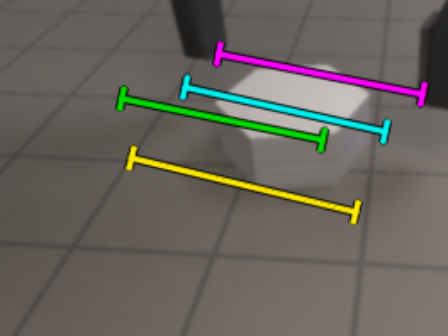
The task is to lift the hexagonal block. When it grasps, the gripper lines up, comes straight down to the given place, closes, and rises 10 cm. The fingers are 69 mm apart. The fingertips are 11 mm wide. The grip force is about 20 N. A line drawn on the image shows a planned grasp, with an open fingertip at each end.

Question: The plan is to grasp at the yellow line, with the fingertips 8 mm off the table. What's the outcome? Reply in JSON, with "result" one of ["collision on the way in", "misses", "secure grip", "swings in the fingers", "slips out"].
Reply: {"result": "misses"}
